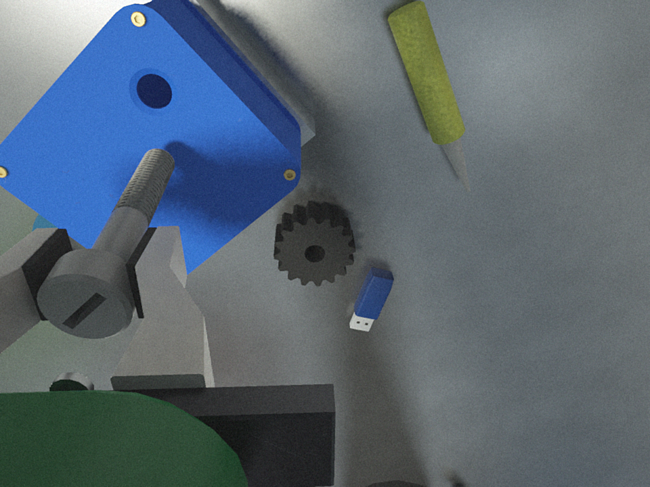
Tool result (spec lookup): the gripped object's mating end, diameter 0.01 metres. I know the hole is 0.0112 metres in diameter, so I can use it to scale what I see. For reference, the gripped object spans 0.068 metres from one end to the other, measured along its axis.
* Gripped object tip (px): [159, 161]
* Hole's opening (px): [153, 92]
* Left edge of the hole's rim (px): [135, 92]
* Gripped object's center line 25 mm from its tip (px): [138, 202]
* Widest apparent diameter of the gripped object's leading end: 32 px
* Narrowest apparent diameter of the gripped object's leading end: 25 px
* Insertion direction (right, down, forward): [-0.04, -0.53, 0.84]
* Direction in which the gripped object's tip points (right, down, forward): [-0.05, -0.60, 0.80]
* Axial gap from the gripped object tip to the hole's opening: 10 mm
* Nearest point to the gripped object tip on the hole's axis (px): [144, 101]
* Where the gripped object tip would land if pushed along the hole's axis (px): [167, 150]
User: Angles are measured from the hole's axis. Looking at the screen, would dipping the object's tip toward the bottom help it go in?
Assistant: Yes
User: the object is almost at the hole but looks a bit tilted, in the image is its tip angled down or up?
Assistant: its tip is angled up.
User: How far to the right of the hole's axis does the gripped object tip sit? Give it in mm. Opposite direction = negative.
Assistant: 1
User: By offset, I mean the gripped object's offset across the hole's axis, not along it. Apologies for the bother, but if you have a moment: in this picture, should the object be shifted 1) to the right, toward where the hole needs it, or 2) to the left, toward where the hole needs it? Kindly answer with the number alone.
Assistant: 2
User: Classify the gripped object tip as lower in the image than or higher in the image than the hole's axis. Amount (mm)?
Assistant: 19 mm lower
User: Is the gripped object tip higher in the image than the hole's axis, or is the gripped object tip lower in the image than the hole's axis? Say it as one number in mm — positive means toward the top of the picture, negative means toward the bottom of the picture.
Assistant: -19
